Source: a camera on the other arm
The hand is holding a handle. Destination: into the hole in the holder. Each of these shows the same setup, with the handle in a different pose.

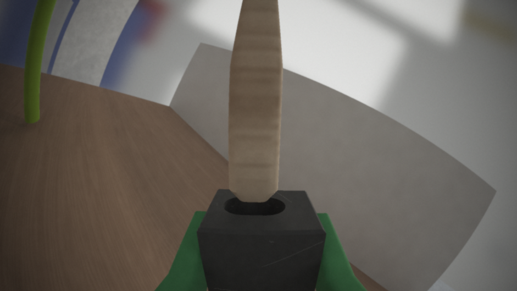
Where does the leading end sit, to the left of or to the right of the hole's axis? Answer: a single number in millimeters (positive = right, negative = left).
-0.3
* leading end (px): [253, 198]
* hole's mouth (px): [254, 205]
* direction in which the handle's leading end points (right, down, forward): [-0.04, 0.97, 0.24]

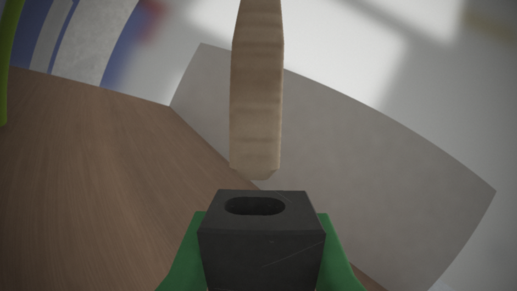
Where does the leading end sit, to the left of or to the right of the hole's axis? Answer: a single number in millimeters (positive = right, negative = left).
0.0
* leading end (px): [254, 177]
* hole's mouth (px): [254, 205]
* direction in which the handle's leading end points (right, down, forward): [-0.04, 0.97, 0.24]

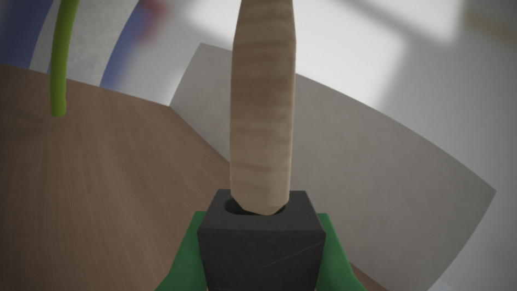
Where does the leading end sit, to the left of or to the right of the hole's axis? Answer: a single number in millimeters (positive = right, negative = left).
1.5
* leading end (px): [258, 208]
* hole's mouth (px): [254, 205]
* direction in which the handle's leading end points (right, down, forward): [-0.04, 0.97, 0.25]

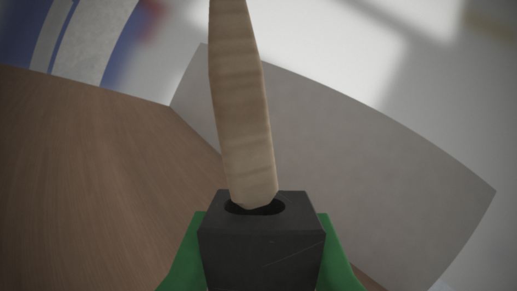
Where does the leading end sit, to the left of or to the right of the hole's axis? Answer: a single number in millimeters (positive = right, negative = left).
0.9
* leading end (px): [256, 203]
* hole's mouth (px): [254, 205]
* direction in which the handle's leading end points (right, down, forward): [0.12, 0.95, 0.30]

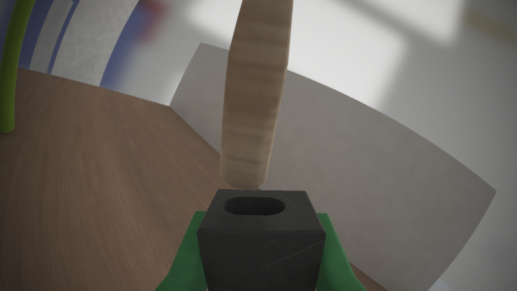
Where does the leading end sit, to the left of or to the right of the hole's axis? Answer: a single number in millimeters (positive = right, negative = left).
-4.3
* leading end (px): [242, 183]
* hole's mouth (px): [254, 205]
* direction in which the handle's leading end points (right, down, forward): [-0.17, 0.83, 0.53]

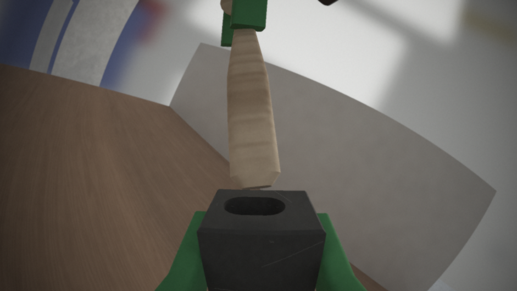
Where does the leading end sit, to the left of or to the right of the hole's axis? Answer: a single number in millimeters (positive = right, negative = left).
0.8
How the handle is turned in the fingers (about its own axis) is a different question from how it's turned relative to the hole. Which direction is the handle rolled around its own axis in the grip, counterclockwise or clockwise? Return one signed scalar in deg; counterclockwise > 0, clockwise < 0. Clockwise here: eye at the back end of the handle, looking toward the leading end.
-21
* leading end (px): [256, 187]
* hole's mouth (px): [254, 205]
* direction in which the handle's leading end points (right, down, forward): [0.12, 0.96, -0.27]
